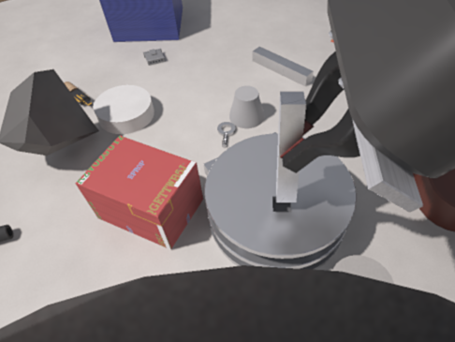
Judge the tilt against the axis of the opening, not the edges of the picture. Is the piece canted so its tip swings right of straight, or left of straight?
Right
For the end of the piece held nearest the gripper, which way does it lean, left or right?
left
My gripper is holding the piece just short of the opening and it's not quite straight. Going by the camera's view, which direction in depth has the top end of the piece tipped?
Away from the camera
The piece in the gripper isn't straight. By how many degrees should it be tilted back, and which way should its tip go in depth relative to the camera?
7°, tip away from the camera
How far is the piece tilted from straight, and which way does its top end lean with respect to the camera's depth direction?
7 degrees, top end away from the camera
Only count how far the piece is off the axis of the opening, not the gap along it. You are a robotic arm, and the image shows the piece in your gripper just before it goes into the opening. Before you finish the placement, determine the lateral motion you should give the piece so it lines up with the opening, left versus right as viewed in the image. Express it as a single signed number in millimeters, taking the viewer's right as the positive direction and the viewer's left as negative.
-1.7 mm
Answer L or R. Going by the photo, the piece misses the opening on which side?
R
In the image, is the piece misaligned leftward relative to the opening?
No
